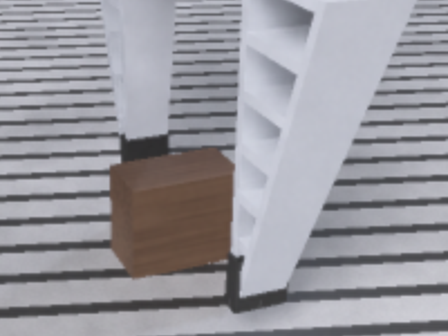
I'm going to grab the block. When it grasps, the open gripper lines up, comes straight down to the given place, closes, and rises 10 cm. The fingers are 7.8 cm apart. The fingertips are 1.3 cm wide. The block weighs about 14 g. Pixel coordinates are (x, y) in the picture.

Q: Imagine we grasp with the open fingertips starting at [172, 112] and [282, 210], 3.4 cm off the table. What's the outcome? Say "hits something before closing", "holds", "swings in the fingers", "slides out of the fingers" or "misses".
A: misses
